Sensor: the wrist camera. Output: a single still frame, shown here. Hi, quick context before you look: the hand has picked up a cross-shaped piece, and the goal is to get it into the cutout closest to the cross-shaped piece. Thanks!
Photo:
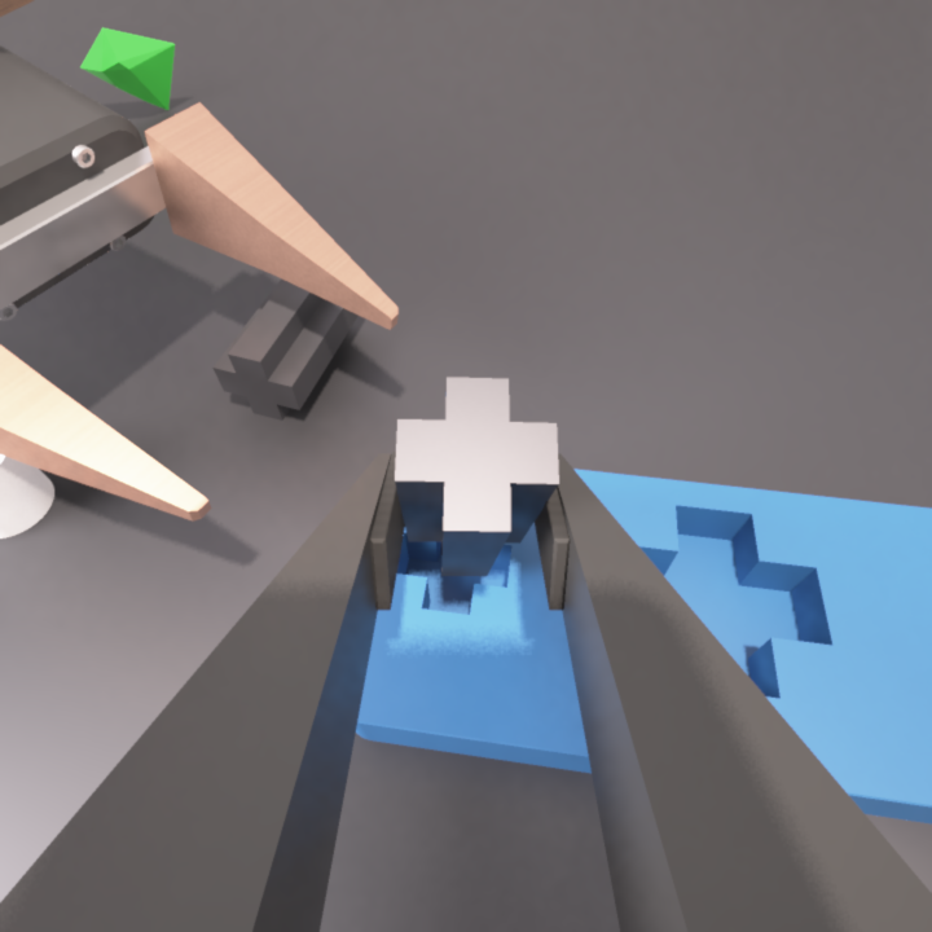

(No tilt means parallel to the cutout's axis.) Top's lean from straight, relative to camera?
17° toward the camera.
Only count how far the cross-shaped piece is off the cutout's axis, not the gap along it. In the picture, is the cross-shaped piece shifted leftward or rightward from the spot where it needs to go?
It's shifted rightward.
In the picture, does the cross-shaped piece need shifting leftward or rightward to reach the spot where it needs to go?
It needs shifting leftward.
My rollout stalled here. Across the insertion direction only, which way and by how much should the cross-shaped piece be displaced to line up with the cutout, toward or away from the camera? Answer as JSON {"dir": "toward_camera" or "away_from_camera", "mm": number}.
{"dir": "toward_camera", "mm": 5.6}
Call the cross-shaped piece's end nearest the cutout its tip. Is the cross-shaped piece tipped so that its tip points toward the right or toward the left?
Its tip points toward the left.
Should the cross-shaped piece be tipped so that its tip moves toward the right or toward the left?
Its tip should move toward the right.
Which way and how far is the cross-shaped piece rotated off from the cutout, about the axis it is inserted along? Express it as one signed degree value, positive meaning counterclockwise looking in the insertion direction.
+8°
